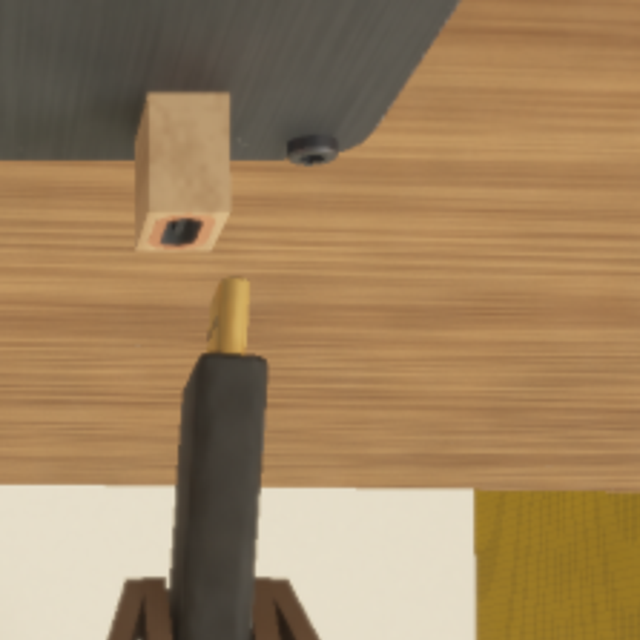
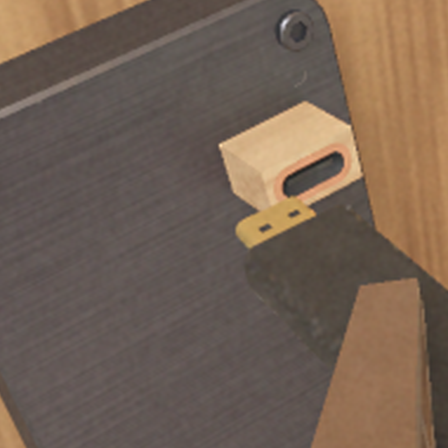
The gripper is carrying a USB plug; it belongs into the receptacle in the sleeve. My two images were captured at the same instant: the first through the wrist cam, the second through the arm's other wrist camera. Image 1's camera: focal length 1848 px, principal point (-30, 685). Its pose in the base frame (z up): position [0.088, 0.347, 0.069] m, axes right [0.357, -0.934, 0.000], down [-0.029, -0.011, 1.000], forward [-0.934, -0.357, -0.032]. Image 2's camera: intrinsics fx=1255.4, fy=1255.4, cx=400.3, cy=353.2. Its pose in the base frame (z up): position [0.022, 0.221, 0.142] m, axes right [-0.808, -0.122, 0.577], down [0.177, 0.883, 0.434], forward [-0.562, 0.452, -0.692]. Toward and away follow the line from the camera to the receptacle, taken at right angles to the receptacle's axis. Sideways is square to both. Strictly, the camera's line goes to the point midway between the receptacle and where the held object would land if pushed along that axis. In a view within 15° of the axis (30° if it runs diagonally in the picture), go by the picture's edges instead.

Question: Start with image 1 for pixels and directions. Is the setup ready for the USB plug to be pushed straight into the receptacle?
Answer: No. Tilt the USB plug's rear end 4° right and 3° away from the camera, pivoting on its tip. Move the USB plug 4 mm left and 10 mm away from the camera. Then guide it straight in.
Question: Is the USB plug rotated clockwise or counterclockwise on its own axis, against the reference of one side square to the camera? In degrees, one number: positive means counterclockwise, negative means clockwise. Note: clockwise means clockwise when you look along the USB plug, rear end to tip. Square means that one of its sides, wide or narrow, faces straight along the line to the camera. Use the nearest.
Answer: -7
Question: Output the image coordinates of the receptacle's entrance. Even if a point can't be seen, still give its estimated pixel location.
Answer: (181, 232)
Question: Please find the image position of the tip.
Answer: (230, 290)
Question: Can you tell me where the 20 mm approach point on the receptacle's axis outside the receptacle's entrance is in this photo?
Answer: (181, 455)
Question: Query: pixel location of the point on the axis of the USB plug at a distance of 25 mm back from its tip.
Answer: (210, 587)
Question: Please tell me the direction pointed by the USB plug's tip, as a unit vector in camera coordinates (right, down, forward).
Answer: [0.08, -0.99, 0.08]
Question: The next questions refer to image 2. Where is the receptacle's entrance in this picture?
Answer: (313, 174)
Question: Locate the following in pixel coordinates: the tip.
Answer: (267, 216)
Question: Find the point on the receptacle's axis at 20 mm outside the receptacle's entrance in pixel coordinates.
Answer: (410, 236)
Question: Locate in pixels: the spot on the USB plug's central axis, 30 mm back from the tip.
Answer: (418, 356)
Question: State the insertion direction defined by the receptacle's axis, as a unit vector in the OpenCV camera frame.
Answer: [-0.58, -0.43, 0.69]
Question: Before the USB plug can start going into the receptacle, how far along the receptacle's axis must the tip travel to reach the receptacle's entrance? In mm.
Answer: 8 mm
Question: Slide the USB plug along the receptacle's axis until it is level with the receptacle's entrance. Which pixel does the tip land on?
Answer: (233, 192)
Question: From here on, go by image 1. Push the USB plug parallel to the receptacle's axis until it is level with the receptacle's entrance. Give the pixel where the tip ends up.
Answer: (229, 197)
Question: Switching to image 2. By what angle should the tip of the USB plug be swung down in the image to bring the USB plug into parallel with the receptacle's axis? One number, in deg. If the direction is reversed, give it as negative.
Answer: 5
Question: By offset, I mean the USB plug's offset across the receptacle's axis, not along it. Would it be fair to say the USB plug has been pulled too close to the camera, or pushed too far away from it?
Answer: pulled
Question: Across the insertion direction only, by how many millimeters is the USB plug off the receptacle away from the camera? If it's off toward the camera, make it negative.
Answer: -8 mm
